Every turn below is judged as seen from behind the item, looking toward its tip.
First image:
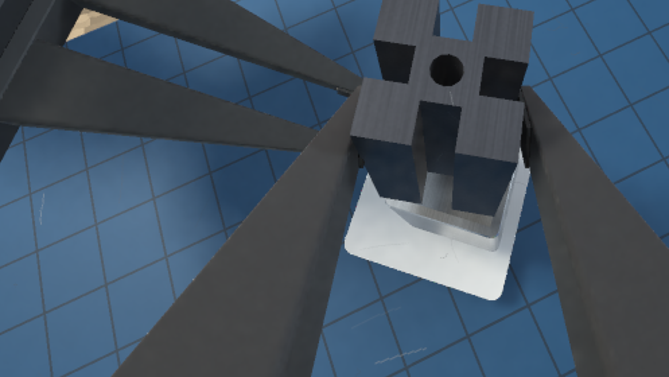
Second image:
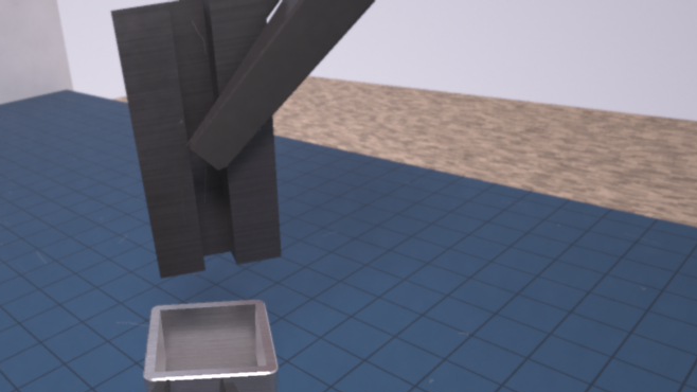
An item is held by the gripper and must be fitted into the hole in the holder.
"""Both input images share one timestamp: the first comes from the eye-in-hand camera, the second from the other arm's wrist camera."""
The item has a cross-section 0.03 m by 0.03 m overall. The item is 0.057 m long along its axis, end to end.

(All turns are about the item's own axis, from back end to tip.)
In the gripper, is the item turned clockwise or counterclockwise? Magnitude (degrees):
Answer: Clockwise, 9°
